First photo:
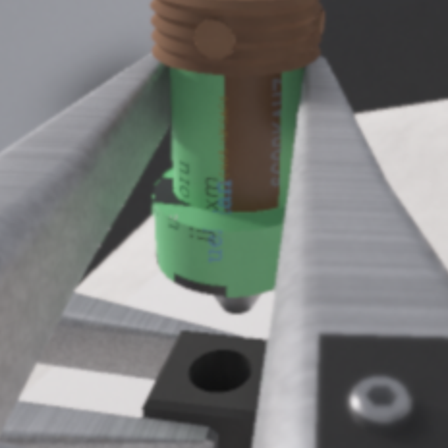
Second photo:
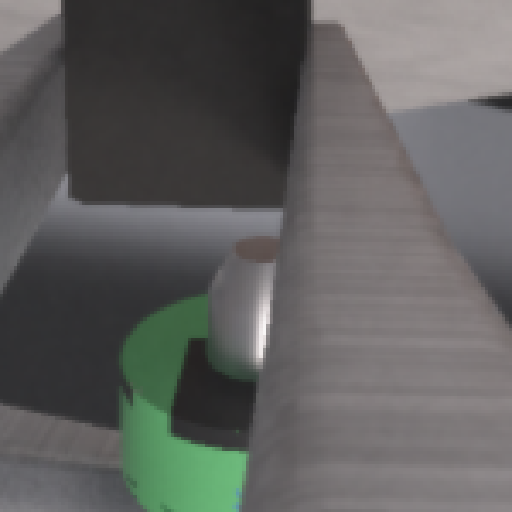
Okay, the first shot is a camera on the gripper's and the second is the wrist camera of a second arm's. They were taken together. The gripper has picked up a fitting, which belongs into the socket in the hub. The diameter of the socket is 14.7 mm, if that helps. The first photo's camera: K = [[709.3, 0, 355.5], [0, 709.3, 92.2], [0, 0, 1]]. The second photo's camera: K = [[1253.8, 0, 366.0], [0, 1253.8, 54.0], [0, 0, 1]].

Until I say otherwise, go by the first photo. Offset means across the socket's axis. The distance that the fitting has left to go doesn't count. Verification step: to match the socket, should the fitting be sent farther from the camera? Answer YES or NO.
NO

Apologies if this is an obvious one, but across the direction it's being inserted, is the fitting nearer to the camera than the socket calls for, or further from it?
further

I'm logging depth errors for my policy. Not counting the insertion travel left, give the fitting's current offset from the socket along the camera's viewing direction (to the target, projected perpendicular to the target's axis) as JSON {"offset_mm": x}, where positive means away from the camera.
{"offset_mm": 8.3}

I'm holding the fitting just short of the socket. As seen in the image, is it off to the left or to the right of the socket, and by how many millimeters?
To the right, 4.0 mm
